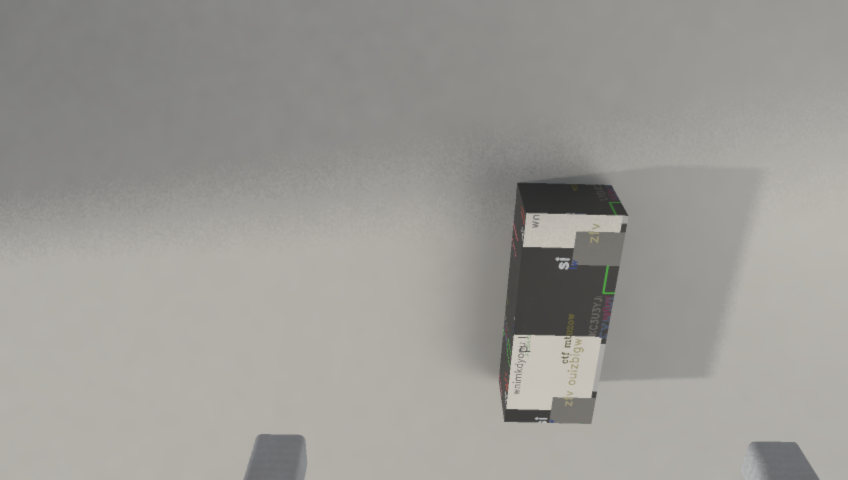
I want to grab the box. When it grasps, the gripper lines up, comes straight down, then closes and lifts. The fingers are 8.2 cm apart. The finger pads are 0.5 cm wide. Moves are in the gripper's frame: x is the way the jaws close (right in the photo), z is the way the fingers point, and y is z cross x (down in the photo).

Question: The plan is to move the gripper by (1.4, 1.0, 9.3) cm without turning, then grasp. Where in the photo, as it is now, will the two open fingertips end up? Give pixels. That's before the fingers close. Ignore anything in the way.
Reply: (398, 255) and (664, 259)

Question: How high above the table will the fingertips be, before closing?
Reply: 0.6 cm

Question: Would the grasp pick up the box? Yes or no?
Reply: Yes
